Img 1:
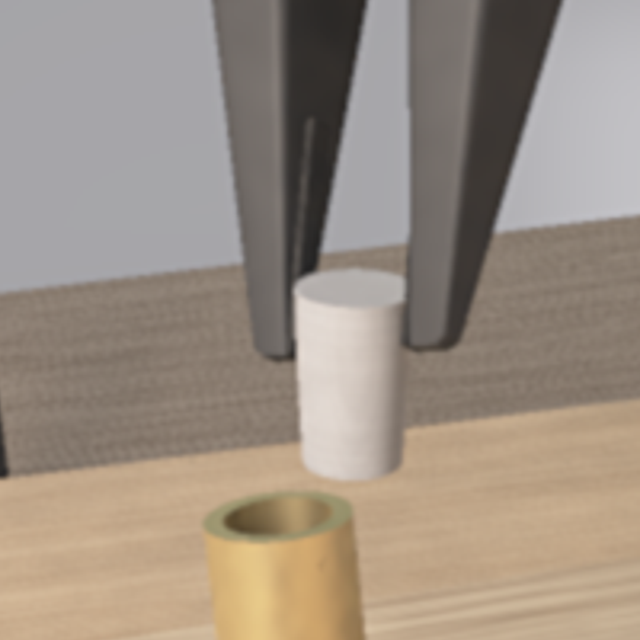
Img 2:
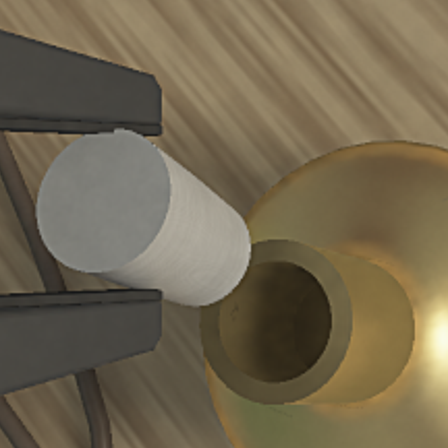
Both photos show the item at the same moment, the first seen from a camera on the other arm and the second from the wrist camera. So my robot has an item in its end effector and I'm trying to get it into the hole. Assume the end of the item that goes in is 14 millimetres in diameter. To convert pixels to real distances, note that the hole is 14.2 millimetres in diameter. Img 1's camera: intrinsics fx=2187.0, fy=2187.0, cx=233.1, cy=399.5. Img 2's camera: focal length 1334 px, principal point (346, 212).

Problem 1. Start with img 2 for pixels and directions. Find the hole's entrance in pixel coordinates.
(274, 321)

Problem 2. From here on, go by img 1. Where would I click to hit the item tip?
(353, 460)

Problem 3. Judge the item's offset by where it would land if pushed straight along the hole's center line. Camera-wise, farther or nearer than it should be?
Farther

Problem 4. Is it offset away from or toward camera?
Away

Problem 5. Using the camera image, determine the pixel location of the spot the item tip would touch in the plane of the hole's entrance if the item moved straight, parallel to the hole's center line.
(357, 503)

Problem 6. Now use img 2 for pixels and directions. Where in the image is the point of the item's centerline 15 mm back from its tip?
(139, 219)

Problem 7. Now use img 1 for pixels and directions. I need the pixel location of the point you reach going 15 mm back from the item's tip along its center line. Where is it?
(354, 349)

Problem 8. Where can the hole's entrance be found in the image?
(277, 516)

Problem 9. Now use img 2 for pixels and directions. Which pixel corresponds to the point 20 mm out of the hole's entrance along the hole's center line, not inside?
(197, 311)

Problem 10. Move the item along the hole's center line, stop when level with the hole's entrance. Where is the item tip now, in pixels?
(221, 257)

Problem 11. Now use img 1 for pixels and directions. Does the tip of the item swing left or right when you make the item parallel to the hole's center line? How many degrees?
6° right

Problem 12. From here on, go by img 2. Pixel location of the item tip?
(199, 252)

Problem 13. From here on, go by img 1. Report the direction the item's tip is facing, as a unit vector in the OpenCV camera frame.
[0.01, 0.93, 0.37]

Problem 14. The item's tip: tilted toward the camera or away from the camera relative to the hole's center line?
Away

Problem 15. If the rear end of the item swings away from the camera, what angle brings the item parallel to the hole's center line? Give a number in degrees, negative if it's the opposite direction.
5

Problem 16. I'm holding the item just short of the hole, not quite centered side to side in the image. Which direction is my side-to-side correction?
Leftward.

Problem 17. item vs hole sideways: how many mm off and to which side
10.2 mm, right
